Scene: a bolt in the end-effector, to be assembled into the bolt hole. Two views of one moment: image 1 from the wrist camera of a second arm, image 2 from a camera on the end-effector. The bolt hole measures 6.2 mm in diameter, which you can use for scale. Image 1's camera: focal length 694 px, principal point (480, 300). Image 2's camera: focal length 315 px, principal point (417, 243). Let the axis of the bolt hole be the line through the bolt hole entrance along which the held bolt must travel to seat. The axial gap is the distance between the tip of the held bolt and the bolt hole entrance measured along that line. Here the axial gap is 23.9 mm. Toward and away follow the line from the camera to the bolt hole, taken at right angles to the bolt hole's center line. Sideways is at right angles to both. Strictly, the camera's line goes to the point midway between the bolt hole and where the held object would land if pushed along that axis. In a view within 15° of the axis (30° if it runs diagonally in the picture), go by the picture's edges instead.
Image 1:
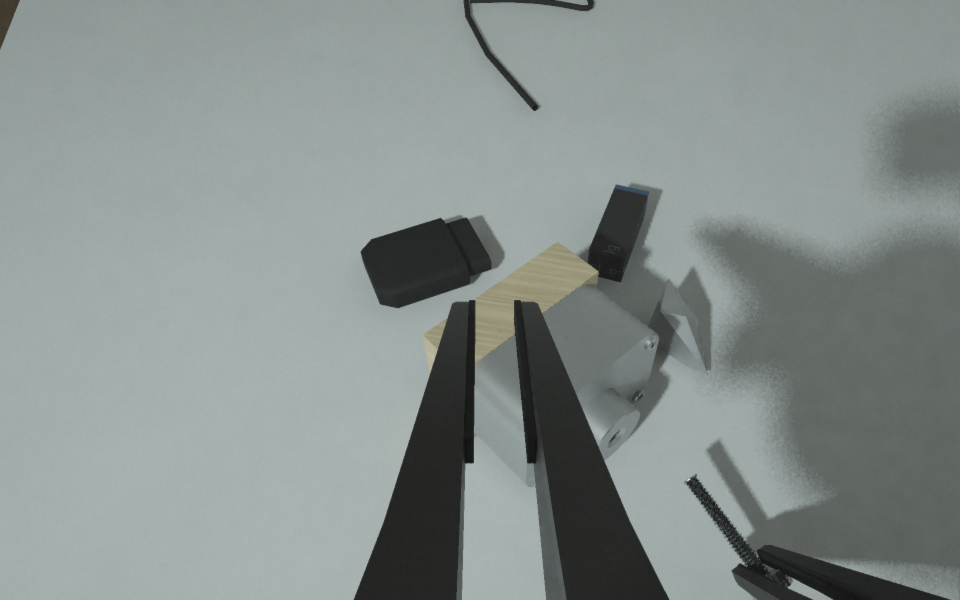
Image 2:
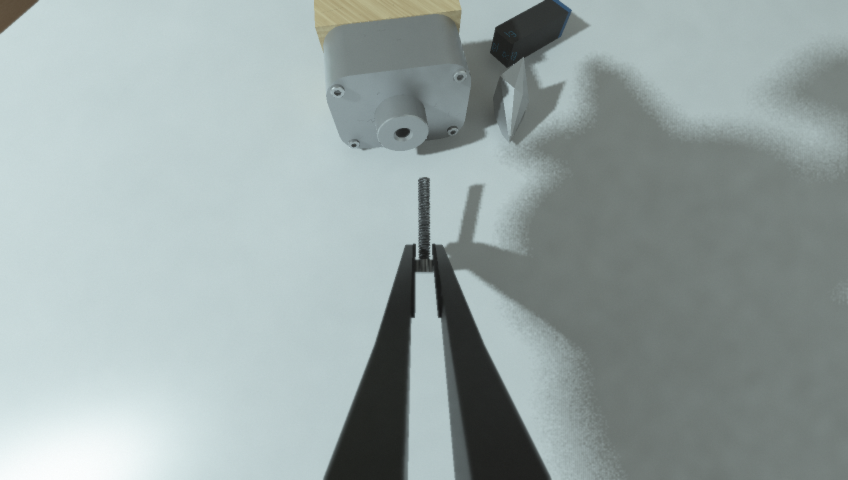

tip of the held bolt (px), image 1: (689, 478)
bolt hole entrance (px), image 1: (616, 437)
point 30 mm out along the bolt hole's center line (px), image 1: (694, 506)
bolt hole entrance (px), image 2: (403, 134)
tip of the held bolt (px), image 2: (424, 178)
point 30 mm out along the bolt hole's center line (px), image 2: (413, 195)
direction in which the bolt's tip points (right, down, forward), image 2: [0.00, -0.99, 0.14]
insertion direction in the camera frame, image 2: [-0.15, -0.92, 0.35]
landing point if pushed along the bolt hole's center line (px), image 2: (415, 131)
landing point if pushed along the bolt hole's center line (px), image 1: (628, 425)

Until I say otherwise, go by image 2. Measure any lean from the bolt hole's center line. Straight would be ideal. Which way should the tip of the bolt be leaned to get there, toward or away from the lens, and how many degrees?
Away from the lens, 12°

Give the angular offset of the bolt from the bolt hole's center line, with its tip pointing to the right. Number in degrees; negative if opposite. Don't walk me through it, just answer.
9
